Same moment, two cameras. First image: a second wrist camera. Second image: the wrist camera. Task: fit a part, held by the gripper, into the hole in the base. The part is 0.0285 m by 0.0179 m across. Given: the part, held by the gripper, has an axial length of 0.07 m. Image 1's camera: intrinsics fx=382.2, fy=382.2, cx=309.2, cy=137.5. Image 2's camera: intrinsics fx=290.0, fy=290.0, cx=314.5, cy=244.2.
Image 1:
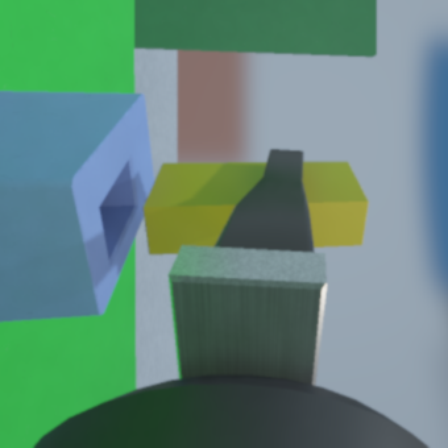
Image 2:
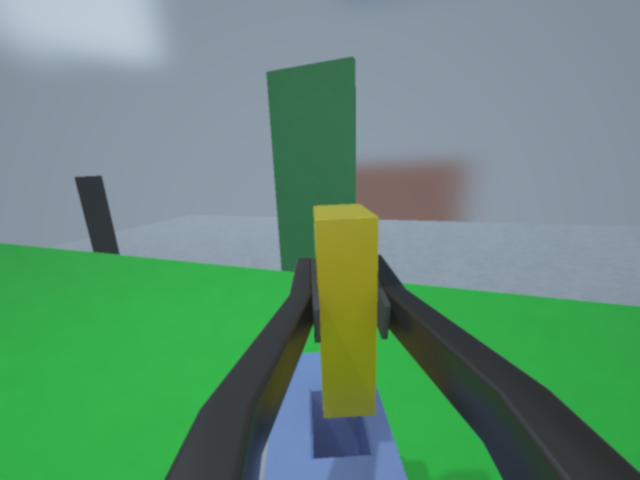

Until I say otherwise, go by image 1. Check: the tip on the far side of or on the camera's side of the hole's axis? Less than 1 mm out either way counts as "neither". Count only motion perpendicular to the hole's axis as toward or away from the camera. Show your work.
Image 1: tip at (155, 205), hole at (121, 206)
Image 2: tip at (344, 387), hole at (337, 417)
Let g be the gap along the axis, d the offset away from image 1's camera, and s the offset downward in image 1
s ≈ 0.0 mm
In image 1 it looks 10.4 mm out along the axis: 0.96 g + 0.29 d = 10.4
In image 2 it looks 3.0 mm across the axis (right is positive): 0.48 d + 0.88 s = 3.0
Solving: g = 8.9 mm, d = 6.2 mm
So: Far side
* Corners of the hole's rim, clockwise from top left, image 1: (131, 158), (137, 205), (110, 263), (100, 208)
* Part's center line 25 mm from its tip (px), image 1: (231, 203)
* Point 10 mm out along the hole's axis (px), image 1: (154, 205)
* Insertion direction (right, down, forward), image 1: [-0.99, 0.00, -0.16]
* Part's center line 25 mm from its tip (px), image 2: (343, 330)
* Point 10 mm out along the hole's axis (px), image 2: (336, 395)
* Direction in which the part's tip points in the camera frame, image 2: [0.04, 0.96, 0.26]
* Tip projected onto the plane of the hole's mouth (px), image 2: (344, 405)
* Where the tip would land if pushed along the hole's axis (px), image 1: (127, 206)
